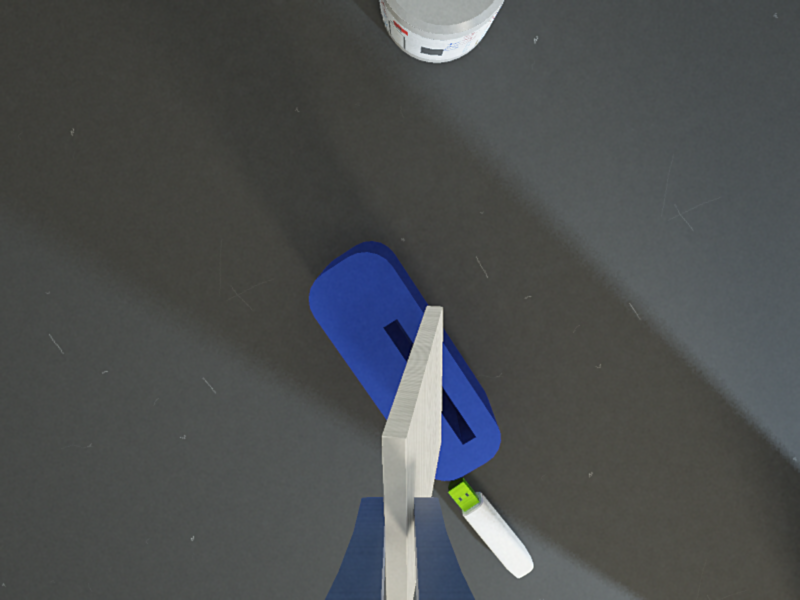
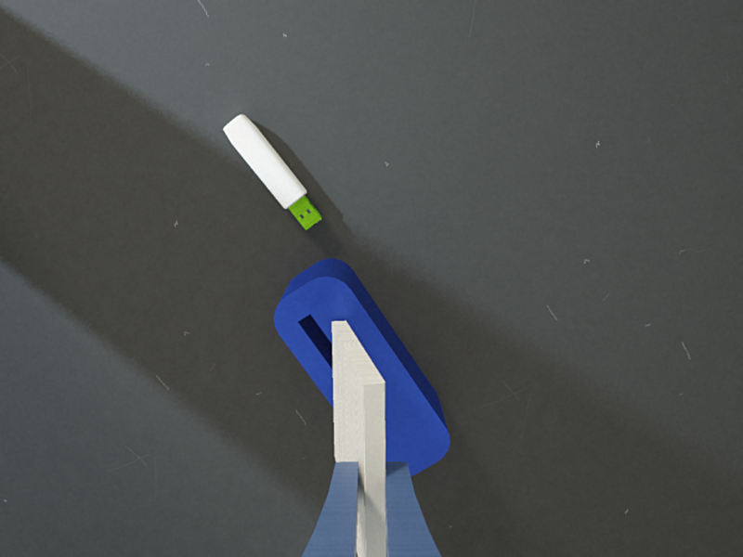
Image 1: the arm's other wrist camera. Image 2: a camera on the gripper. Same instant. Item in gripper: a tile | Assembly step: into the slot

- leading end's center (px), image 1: (434, 376)
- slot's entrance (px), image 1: (430, 383)
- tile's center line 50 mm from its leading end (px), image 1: (414, 461)
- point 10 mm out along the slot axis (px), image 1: (431, 393)
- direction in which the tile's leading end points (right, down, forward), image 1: [0.17, -0.35, 0.92]
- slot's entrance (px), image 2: (343, 372)
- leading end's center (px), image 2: (340, 388)
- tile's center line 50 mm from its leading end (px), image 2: (358, 440)
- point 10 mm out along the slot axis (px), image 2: (342, 383)
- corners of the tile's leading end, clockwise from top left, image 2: (331, 321), (345, 320), (348, 454), (334, 455)
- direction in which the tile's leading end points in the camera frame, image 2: [-0.17, -0.11, 0.98]
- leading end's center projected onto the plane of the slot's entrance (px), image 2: (340, 382)
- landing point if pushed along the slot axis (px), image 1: (433, 371)

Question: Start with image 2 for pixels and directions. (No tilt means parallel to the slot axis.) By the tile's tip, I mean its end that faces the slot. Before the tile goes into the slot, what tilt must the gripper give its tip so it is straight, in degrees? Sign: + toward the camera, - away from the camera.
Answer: +8.8°

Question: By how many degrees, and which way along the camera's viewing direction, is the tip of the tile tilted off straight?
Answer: 8.8° away from the camera

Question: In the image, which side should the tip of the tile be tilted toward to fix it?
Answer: Right

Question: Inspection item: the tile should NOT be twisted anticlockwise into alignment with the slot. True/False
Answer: False

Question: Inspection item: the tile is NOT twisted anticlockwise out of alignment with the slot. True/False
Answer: True

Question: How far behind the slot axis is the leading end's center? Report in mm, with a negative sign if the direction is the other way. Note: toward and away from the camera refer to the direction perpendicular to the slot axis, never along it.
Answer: 4.7

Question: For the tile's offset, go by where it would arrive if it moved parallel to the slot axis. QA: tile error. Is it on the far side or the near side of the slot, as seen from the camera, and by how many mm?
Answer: Far side, 4.7 mm

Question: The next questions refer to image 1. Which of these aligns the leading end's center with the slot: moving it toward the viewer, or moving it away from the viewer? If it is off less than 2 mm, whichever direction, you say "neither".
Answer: away

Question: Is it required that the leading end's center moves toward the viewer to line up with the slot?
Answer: no
